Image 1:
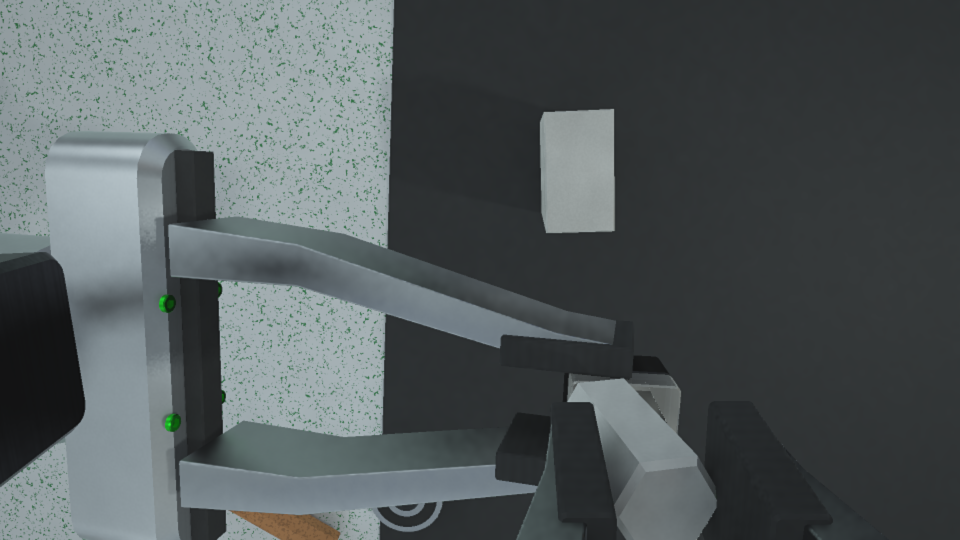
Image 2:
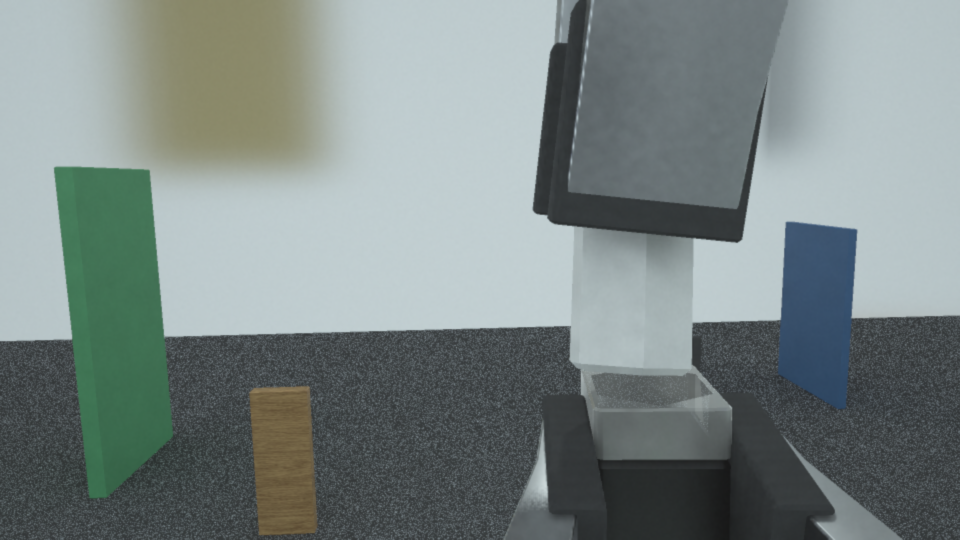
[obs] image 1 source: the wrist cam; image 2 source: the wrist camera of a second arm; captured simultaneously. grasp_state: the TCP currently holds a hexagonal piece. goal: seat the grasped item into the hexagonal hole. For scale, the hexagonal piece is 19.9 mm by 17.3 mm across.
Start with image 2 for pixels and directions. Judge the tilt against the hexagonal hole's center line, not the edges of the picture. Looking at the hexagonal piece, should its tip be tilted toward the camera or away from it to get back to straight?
away
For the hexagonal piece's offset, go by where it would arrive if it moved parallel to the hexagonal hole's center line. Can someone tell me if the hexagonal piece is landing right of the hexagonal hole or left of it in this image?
It's landing left of it.
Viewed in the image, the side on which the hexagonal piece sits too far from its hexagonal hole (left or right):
Left
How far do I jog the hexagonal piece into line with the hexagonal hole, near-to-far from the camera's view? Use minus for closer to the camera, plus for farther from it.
+6.8 mm
